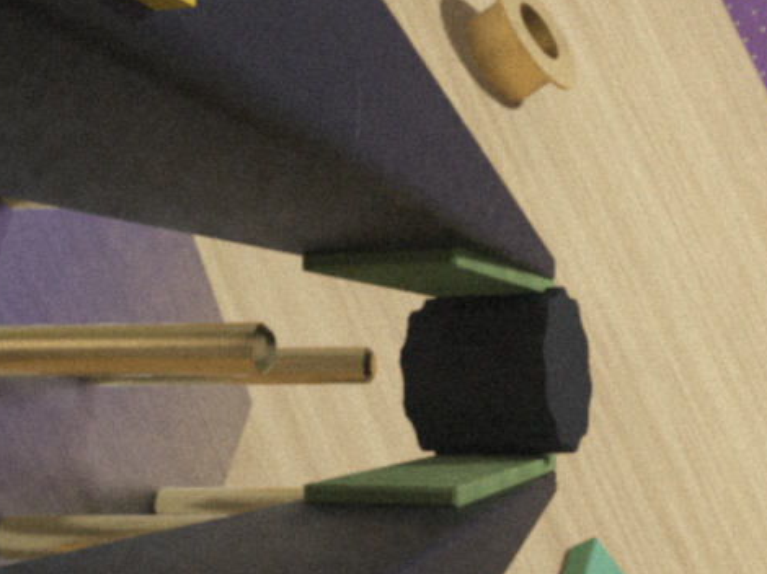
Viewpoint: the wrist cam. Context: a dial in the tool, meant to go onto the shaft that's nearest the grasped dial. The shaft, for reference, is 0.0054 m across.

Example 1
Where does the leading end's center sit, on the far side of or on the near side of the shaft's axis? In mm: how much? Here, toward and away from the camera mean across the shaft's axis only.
1.7 mm to the far side
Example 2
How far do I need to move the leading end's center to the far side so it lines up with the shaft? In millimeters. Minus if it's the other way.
-1.7
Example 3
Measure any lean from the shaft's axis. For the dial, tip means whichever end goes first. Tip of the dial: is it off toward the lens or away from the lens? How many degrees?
Away from the lens, 13°
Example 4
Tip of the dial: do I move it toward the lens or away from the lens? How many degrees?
Toward the lens, 13°
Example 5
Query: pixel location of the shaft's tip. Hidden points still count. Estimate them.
(374, 365)
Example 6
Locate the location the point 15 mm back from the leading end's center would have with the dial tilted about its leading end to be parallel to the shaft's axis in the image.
(539, 377)
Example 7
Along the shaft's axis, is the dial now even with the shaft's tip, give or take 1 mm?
No
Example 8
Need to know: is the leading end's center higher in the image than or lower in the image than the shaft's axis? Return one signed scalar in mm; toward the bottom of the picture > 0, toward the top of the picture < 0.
2.0
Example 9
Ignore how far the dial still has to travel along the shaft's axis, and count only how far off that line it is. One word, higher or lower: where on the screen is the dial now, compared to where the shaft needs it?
lower
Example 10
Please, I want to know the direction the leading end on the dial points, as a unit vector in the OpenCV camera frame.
[-0.95, 0.07, 0.31]
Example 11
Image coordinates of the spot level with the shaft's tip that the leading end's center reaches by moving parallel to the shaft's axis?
(377, 379)
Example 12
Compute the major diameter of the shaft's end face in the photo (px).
25
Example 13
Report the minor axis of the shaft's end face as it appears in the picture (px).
6
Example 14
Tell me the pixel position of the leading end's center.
(434, 378)
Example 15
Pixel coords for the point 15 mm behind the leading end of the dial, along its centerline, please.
(534, 371)
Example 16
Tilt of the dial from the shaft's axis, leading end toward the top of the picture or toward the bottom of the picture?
Down
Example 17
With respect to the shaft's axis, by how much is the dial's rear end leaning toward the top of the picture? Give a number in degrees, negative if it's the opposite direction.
3
